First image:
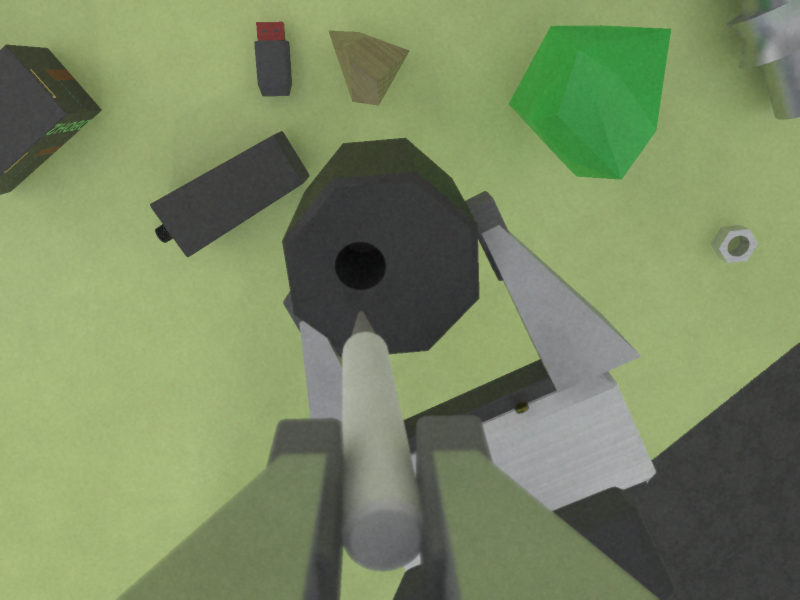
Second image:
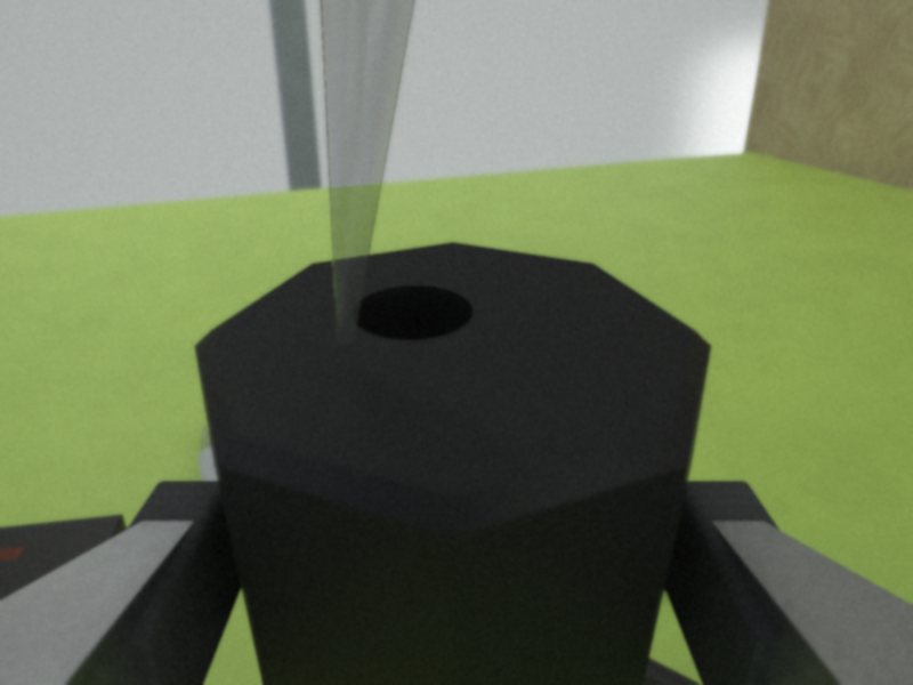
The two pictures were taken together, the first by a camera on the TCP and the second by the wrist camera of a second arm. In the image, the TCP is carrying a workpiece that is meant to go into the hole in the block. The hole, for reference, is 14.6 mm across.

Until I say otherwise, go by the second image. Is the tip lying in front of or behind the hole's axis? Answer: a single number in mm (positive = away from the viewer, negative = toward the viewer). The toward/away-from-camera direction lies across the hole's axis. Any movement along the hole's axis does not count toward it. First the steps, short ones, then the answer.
The second image: tip at (345, 340), hole at (412, 310)
The first image: tip at (361, 313), hole at (360, 266)
Let g be the gap along the axis, d the offset away from the second image's camera, and s the offset to the right in the second image
s ≈ -7.6 mm
In the second image it looks -2.8 mm out along the axis: 0.89 g + 0.45 d + 0.02 s = -2.8
In the first image it looks 13.7 mm out along the axis: 0.35 g - 0.73 d - 0.58 s = 13.7
Solving: g = 2.8 mm, d = -11.4 mm
=> -11.4
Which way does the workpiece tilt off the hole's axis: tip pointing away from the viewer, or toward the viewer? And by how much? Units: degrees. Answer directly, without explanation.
toward, 6°
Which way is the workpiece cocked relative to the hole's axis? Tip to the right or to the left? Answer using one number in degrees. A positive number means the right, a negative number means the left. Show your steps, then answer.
Tip at (345, 340)
30 mm back along its center line: (365, 21)
If it were straight, that would be at (316, 19)
The difference has a component of 47.8 px to the right
At about 12.02 px/mm, that's 47.8 / 12.02 = 4.0 mm
Its tail end leans asin(4.0 / 30) = 8° that way, so its tip points to the left
=> -8
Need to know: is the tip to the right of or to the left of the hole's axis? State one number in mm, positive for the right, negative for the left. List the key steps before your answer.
Tip at (345, 340), hole at (412, 310)
Gap along the axis ≈ 2.7 mm
Pushed straight in, it lands at (347, 362)
Its miss has a component of 68.2 px to the left
Scale that way ≈ 8.91 px/mm
Offset = 68.2 / 8.91 = 7.7 mm
=> -7.7
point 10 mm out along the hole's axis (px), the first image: (359, 279)
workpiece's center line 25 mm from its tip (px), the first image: (364, 341)
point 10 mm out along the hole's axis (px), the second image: (410, 231)
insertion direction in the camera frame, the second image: [0.00, 0.87, 0.49]
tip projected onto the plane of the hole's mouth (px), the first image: (361, 310)
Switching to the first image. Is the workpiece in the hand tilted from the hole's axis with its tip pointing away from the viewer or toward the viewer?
away
